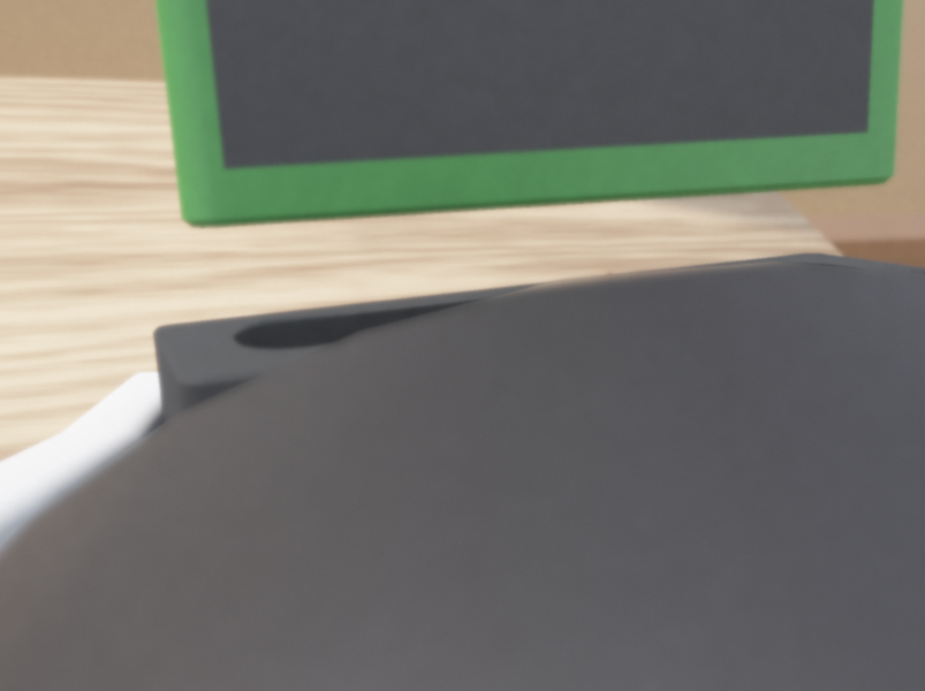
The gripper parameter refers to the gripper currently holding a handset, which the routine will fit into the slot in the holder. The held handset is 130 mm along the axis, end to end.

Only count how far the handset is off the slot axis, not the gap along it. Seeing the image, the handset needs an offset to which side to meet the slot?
The right
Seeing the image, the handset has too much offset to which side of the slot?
The left
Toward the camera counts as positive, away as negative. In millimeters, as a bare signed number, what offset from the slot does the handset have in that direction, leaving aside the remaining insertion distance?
5.5
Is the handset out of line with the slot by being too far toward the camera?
Yes
